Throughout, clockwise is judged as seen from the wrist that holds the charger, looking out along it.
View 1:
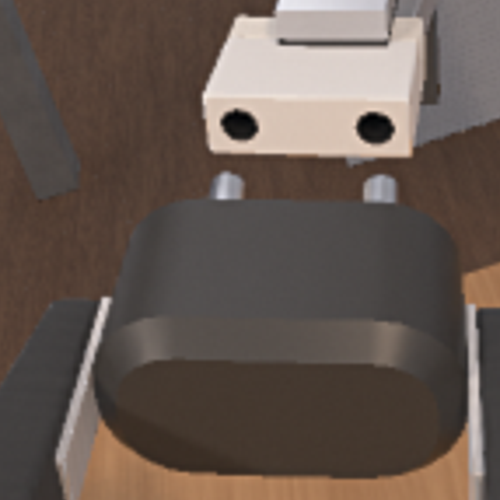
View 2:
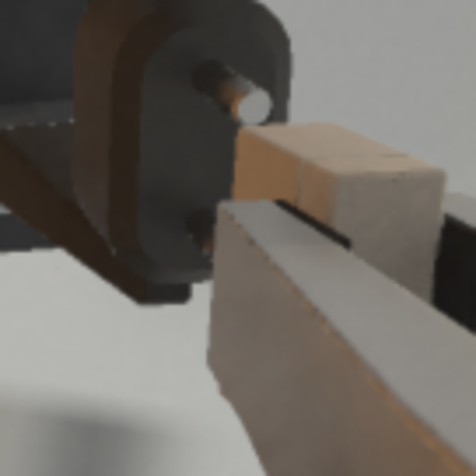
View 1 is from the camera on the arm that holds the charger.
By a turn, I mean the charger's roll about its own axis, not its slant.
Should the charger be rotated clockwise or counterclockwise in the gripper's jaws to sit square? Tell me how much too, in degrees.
0 deg
